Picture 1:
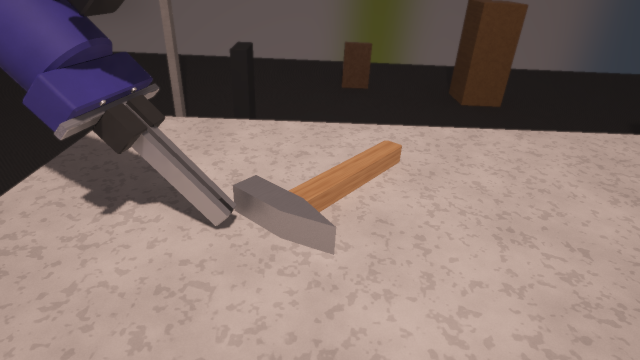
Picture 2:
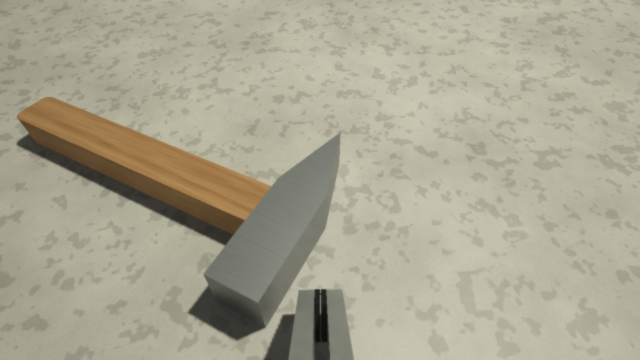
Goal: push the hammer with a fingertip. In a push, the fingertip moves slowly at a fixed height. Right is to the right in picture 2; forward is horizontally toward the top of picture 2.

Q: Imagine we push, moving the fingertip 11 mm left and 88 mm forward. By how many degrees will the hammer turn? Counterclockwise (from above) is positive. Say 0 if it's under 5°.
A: 20

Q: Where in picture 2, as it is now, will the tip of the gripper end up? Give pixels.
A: [301, 156]

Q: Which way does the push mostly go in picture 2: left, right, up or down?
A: up

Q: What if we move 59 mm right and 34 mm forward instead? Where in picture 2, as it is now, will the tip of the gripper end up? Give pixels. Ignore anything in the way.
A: [445, 237]
